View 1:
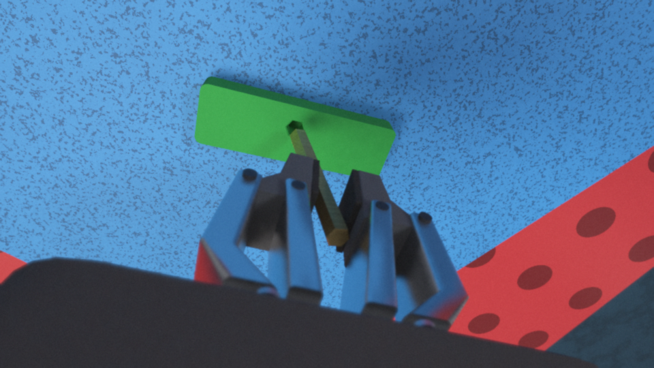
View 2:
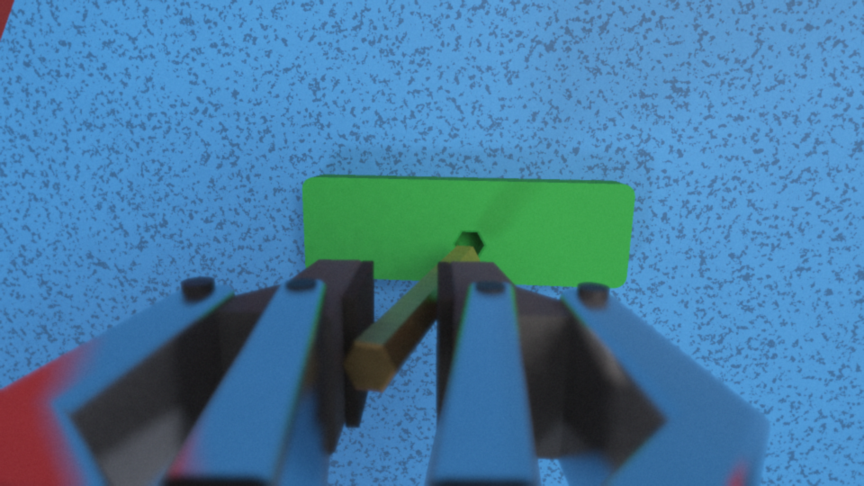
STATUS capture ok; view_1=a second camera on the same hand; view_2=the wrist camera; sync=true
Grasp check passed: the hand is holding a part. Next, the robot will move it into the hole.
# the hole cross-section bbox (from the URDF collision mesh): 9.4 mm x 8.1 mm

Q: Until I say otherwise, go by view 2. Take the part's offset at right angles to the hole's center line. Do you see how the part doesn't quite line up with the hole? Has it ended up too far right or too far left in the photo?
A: It's ended up too far left.
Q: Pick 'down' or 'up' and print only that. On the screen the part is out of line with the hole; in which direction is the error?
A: down
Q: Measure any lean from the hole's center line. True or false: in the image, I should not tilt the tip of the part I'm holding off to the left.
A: False
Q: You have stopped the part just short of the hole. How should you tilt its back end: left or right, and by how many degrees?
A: Right, 10°
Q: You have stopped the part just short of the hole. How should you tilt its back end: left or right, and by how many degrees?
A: Right, 10°
